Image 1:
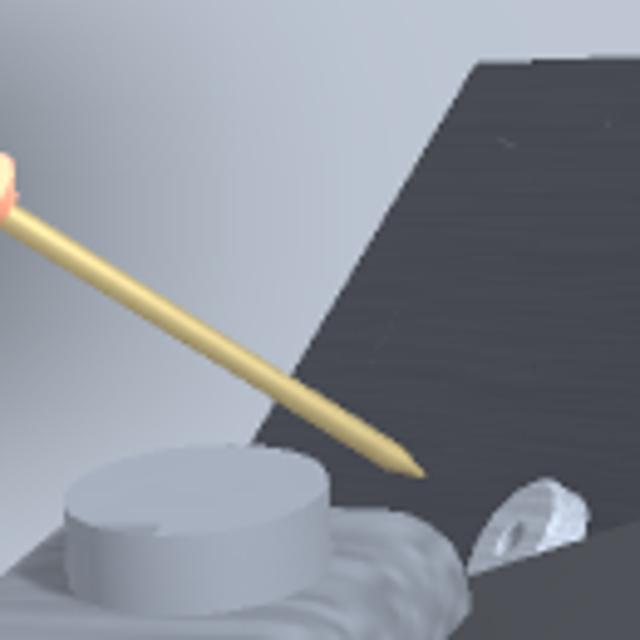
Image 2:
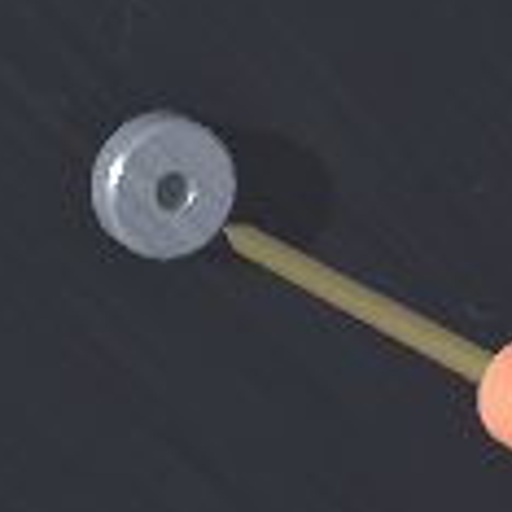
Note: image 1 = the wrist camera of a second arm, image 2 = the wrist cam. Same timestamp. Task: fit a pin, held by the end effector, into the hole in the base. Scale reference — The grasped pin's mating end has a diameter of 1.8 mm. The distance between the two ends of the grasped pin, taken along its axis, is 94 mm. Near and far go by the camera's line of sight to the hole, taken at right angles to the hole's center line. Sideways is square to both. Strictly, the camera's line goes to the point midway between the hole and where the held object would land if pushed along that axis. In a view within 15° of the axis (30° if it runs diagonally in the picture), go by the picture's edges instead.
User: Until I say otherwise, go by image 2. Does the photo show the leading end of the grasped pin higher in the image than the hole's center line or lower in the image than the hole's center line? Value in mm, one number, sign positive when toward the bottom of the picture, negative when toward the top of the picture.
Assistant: 0.3
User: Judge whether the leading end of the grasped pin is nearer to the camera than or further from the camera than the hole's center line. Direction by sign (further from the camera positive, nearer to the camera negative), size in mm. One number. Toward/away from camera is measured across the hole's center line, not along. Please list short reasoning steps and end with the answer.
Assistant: Image 2: tip at (225, 228), hole at (174, 192)
Image 1: tip at (423, 476), hole at (510, 538)
Let g be the gap along the axis, d the offset away from image 2's camera, and s the offset downward in image 2
s ≈ 0.3 mm
In image 2 it looks 3.8 mm out along the axis: 0.52 g + 0.86 d = 3.8
In image 1 it looks 7.1 mm out along the axis: 0.9 g + 0.39 d + 0.17 s = 7.1
Solving: g = 8.0 mm, d = -0.4 mm
So: -0.4
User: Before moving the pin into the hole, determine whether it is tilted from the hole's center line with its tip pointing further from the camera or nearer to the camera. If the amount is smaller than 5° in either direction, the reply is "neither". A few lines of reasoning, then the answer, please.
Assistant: Tip at (225, 228)
30 mm back along its center line: (467, 358)
If it were straight, that would be at (479, 379)
The difference has a component of 20.9 px nearer to the camera
At about 14.2 px/mm, that's 20.9 / 14.2 = 1.5 mm
Its back end leans asin(1.5 / 30) = 3° that way, so its tip points further from the camera
So: neither
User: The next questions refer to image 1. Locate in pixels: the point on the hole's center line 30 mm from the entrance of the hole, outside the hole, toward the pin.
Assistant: (150, 313)
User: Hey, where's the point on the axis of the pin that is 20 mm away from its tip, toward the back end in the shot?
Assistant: (187, 328)
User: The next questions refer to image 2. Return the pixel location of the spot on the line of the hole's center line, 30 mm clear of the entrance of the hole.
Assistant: (411, 332)
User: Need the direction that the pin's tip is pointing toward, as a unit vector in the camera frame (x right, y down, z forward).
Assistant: [-0.56, -0.35, 0.75]
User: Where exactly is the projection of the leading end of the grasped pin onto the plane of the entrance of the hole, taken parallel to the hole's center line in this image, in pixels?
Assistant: (169, 195)
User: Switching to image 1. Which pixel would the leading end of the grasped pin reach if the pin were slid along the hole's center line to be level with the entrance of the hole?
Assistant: (514, 533)
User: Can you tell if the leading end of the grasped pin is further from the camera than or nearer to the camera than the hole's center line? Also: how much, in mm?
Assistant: 0.1 mm nearer
